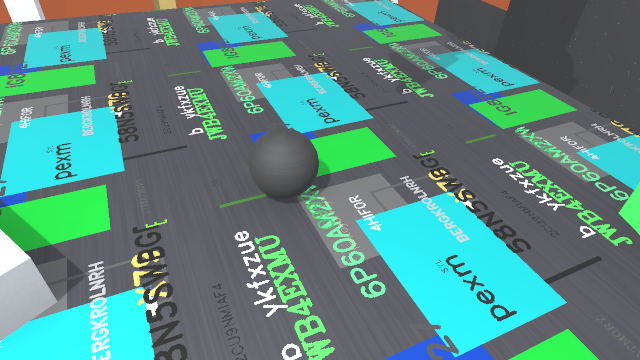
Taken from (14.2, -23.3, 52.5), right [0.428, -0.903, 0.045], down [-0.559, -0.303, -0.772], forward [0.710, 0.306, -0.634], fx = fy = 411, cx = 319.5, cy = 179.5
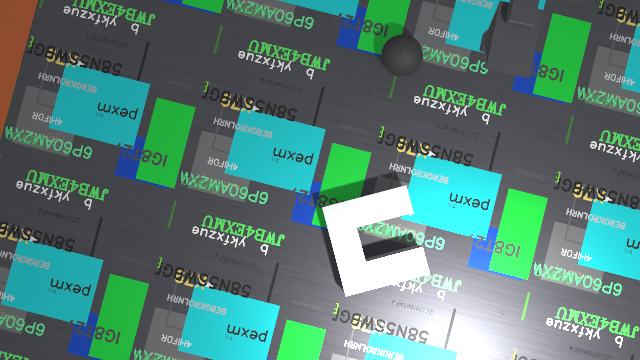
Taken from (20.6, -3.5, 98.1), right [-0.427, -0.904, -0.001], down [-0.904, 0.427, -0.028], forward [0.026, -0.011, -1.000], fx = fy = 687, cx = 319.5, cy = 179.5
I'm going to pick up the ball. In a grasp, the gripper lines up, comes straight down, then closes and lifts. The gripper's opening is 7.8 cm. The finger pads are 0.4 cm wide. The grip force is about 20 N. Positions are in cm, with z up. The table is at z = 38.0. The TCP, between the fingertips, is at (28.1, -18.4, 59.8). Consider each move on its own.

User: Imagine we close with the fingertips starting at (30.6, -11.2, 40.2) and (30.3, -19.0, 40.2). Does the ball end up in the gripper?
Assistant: No.

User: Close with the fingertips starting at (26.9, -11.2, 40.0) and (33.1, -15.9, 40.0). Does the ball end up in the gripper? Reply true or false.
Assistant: false
